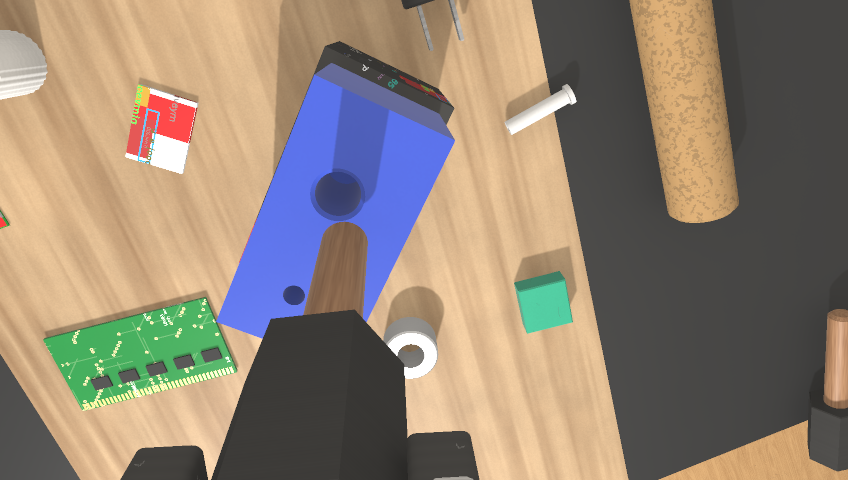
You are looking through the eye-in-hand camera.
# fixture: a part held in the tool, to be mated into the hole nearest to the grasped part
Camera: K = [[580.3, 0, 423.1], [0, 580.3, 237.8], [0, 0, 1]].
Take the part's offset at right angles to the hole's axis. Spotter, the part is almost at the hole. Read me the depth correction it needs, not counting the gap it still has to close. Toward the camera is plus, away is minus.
+9.0 mm
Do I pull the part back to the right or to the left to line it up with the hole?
left
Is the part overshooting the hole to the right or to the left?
right
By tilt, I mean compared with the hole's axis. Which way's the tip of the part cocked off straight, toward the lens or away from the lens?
Toward
